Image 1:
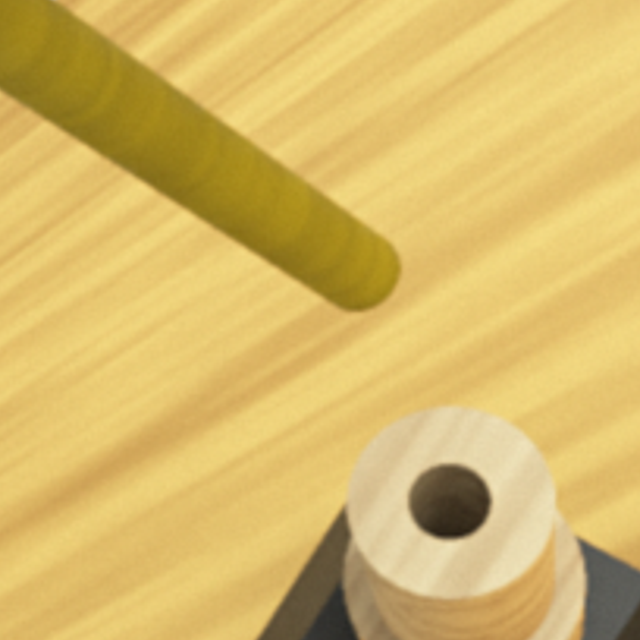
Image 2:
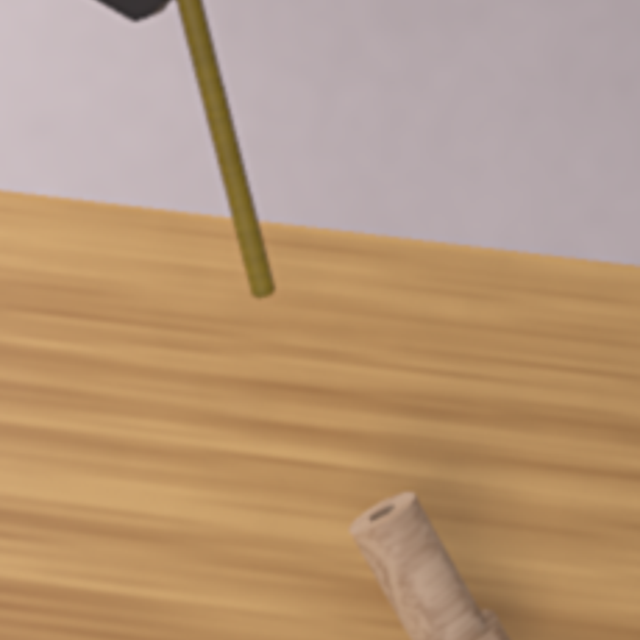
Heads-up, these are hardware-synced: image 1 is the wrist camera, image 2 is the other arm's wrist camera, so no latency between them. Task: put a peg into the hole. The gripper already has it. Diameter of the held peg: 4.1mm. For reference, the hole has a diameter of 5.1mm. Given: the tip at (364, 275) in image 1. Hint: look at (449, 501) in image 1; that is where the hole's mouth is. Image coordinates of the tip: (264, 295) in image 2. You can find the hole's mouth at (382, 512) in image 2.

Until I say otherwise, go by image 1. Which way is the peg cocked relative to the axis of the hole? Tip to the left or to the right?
right

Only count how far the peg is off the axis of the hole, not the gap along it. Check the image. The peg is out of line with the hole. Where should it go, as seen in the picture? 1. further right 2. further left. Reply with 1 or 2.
1

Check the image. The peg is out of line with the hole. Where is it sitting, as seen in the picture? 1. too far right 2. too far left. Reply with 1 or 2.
2

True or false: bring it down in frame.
True

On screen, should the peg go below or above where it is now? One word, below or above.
below

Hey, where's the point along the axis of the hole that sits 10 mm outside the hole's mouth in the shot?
(443, 464)

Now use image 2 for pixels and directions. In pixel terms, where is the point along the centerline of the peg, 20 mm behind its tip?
(234, 178)

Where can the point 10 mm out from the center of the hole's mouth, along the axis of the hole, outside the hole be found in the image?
(353, 462)

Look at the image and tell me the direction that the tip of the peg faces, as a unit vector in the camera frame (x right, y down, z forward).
[0.20, 0.93, 0.31]

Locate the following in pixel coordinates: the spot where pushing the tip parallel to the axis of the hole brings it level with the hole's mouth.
(388, 514)

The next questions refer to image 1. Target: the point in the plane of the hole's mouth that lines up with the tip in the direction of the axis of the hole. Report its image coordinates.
(408, 474)

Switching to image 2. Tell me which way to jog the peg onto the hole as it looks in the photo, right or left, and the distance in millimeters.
Left, 0.8 millimeters

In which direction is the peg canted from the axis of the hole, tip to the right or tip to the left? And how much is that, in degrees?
14 degrees left

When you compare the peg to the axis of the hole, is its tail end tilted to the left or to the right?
right
